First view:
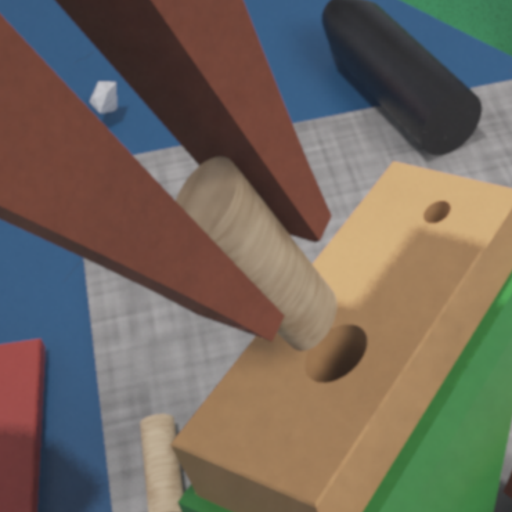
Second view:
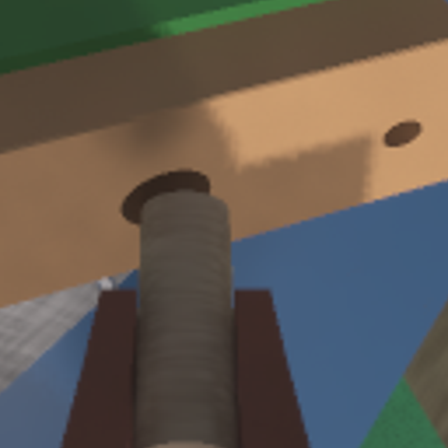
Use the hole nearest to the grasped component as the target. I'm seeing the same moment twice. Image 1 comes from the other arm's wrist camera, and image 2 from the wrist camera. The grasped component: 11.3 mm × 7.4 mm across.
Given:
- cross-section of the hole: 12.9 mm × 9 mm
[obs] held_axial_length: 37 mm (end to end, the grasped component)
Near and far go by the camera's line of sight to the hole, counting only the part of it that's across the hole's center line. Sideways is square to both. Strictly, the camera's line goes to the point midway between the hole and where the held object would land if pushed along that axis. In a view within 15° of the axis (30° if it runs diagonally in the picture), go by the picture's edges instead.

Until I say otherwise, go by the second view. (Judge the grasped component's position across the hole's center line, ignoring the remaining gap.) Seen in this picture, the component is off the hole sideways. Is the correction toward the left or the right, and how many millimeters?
Toward the left, 1 mm
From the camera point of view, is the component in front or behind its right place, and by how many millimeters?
In front, 3 mm
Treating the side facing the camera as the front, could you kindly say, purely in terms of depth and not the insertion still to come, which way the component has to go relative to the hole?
Toward the back
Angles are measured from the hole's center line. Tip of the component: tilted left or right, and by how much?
Right by 20.7°
